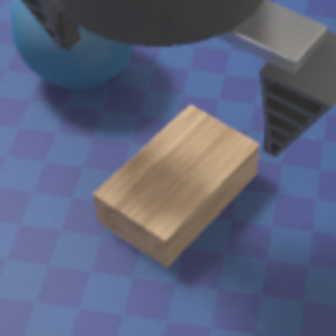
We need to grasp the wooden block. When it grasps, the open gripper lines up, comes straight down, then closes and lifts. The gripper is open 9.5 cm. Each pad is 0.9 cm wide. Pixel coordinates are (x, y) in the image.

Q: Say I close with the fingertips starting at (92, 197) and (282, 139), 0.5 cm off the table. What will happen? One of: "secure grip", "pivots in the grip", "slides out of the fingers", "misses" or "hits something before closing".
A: slides out of the fingers
